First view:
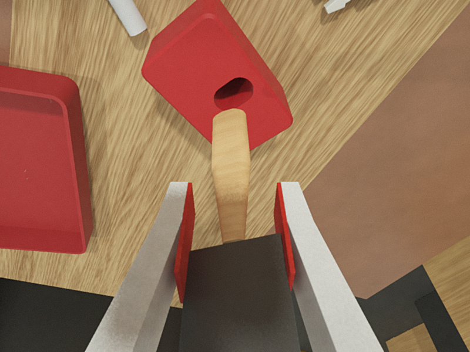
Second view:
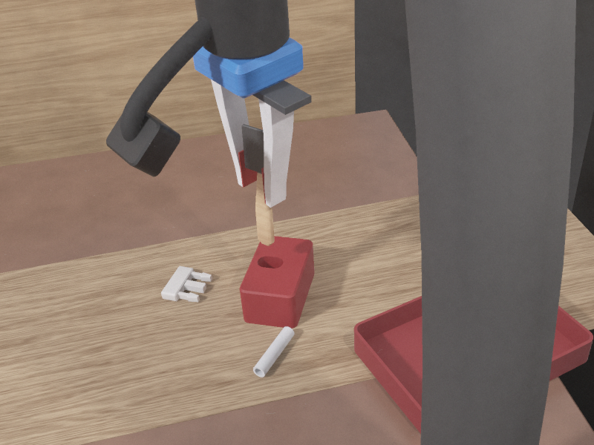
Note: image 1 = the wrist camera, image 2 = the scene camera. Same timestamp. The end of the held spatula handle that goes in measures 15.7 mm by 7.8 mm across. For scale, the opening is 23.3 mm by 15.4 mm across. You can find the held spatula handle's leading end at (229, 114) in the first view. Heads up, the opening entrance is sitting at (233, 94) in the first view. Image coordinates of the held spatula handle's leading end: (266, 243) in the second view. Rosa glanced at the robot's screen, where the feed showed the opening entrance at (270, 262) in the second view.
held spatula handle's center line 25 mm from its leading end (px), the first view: (230, 147)
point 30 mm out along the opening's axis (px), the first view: (236, 126)
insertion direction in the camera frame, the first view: [-0.05, -0.67, 0.74]
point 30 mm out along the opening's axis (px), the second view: (267, 235)
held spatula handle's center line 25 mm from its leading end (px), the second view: (264, 220)
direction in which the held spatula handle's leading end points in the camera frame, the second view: [0.03, 0.80, 0.60]
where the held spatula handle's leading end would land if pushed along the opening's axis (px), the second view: (268, 266)
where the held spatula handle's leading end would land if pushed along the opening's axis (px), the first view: (227, 87)
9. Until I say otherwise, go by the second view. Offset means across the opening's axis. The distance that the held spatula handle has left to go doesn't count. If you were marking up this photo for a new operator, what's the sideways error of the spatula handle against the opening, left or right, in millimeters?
Left, 1.7 mm
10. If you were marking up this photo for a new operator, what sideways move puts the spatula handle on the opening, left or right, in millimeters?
Right, 1.7 mm
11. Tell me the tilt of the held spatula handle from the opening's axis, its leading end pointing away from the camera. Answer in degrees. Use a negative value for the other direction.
0
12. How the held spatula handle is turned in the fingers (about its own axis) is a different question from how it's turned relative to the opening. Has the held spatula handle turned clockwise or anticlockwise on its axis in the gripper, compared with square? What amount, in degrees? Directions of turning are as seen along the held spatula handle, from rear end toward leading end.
17° anticlockwise
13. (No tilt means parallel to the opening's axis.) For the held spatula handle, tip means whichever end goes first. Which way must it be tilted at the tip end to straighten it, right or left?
right
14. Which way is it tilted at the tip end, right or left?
left
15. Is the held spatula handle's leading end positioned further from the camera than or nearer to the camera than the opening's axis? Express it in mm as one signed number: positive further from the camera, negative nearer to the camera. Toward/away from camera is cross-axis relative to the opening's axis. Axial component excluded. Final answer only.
-5.1
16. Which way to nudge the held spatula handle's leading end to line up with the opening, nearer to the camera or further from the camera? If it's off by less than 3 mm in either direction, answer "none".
further
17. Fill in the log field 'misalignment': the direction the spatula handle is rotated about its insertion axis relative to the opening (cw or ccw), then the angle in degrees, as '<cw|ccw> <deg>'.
cw 20
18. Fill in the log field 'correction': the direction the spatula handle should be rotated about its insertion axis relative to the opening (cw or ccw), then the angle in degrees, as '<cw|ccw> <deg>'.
ccw 20
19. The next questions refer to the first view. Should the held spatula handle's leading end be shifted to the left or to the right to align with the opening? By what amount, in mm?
3.0 mm right
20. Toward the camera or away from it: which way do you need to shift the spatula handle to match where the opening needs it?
Away
